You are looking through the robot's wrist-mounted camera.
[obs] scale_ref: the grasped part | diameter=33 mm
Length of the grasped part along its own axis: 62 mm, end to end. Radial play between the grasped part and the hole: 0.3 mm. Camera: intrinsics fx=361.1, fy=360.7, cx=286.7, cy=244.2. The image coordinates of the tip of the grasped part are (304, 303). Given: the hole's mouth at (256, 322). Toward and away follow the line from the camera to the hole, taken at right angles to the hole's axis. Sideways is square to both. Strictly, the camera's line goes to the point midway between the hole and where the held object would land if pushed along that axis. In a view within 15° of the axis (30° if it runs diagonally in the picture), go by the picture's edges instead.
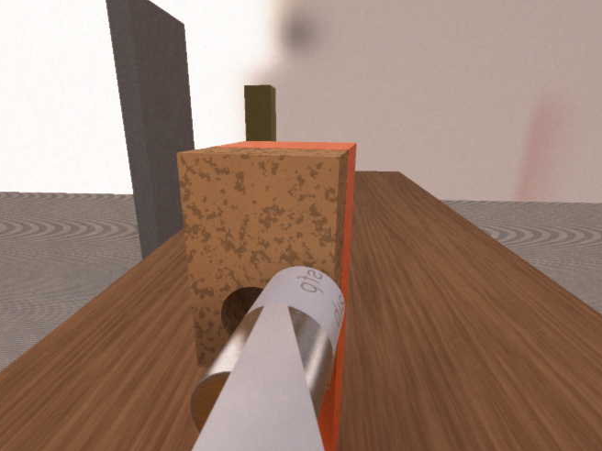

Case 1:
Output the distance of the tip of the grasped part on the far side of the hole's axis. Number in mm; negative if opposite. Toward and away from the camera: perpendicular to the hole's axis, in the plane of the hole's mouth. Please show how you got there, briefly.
Leading end at (304, 303), hole at (256, 322)
Gap along the axis ≈ 2.0 mm
Pushed straight in, it lands at (305, 300)
Its miss has a component of 42.3 px toward the camera
Scale that way ≈ 2.01 px/mm
Offset = 42.3 / 2.01 = 21.0 mm
Answer: -21.0

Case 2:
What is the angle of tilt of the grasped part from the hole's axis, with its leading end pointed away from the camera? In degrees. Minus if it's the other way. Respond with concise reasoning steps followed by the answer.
If it were straight, the grasped part would be seen about 31° from end-on
It's seen about 34° from end-on
Its tail end leans 34 - 31 = 3° away from the camera, so its leading end points toward the camera
Answer: -3
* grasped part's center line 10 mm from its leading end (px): (297, 316)
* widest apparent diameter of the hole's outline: 77 px
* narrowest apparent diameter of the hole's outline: 63 px
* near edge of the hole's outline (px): (272, 292)
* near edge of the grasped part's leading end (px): (322, 271)
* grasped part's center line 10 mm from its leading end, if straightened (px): (298, 315)
